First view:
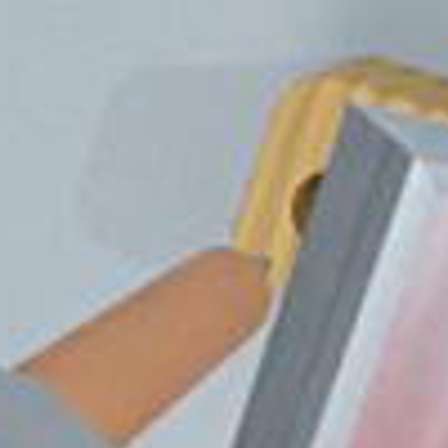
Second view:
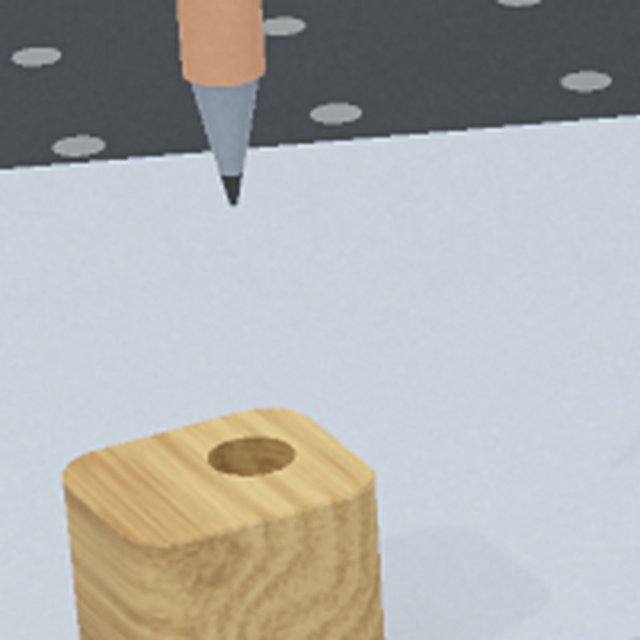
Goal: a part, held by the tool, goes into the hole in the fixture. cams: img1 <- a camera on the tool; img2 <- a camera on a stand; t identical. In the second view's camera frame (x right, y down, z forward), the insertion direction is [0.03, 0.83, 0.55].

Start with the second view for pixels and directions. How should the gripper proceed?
It's lined up and straight, so slide it straight in.
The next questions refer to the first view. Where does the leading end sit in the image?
x=266, y=262
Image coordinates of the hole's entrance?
x=334, y=212
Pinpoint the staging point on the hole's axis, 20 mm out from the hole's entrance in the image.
x=306, y=233
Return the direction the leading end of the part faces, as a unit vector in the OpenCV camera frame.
[0.48, -0.14, 0.86]
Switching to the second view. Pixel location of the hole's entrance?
x=251, y=456
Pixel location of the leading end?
x=233, y=204
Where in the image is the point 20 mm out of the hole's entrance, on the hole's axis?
x=242, y=342
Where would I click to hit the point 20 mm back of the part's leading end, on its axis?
x=224, y=82
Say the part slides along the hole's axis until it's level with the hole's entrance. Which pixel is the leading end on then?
x=252, y=455
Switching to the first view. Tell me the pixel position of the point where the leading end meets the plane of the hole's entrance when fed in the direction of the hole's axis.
x=333, y=211
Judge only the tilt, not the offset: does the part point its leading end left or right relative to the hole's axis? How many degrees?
0°
